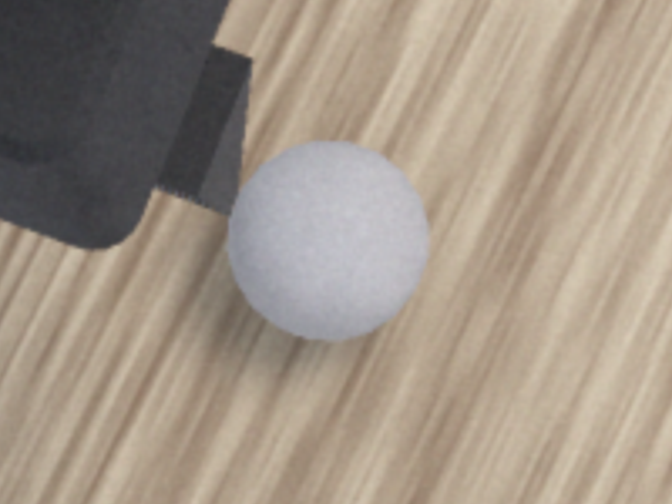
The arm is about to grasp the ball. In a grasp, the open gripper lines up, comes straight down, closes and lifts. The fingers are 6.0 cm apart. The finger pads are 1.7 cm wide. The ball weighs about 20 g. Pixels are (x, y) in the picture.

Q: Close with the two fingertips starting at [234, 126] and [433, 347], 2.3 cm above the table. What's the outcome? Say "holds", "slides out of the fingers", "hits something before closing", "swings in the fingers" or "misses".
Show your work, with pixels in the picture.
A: Way in: clear.
The fingers overlap it by 1.7 cm from their tips.
Width at the pads: 3.8 cm
Once gripped, the pads press on it about 10° from head-on.
Weight: about 20 g
Center of mass: [328, 240], 0.1 cm horizontally from the middle of where it's gripped
The pads can hold that.
Answer: holds
